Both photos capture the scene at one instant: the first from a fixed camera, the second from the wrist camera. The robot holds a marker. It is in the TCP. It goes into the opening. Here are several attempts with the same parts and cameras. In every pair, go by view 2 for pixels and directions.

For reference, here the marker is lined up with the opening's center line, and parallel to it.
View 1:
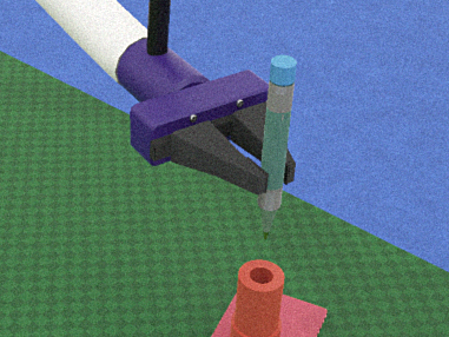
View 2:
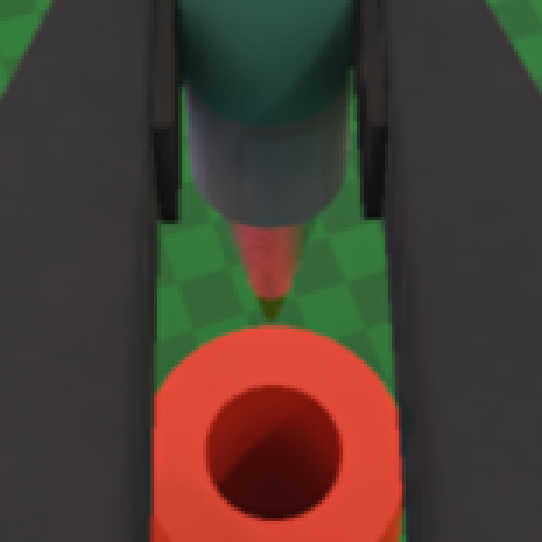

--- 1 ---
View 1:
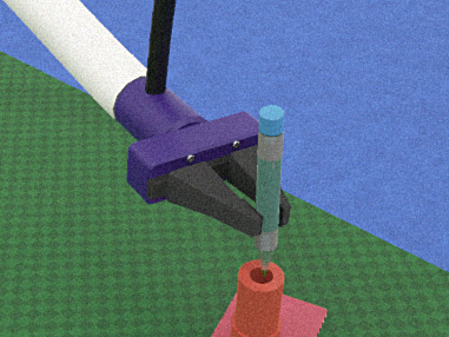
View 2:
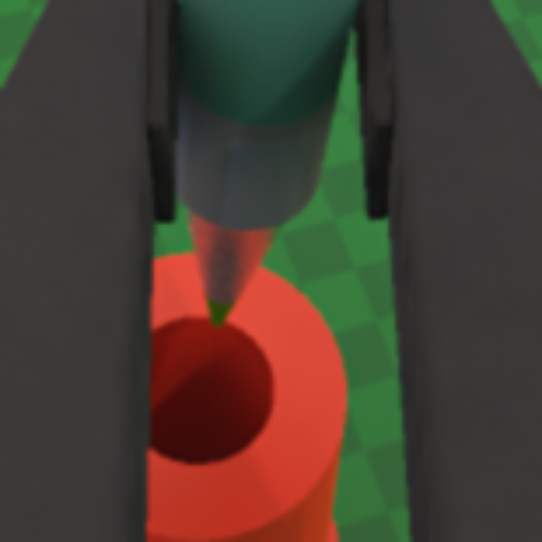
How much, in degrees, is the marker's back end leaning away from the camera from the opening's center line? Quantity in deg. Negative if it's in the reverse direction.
1

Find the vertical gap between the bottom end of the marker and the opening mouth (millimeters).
4 mm

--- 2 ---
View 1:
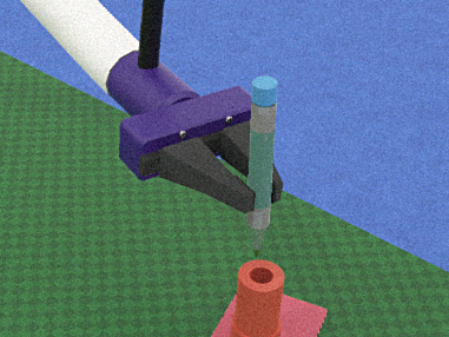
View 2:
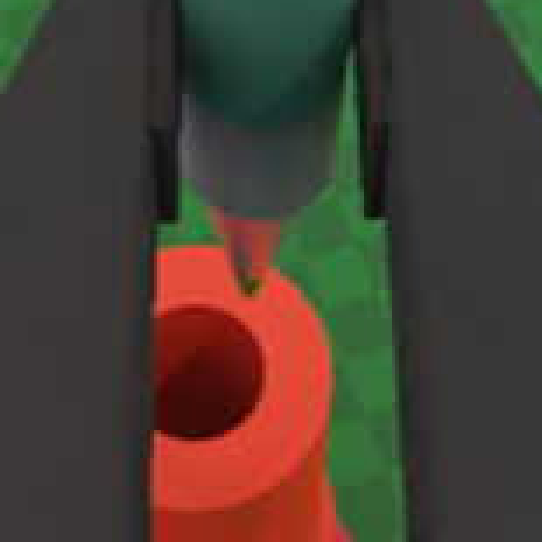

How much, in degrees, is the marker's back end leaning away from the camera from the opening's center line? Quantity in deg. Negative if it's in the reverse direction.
-2

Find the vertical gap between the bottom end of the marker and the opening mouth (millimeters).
17 mm
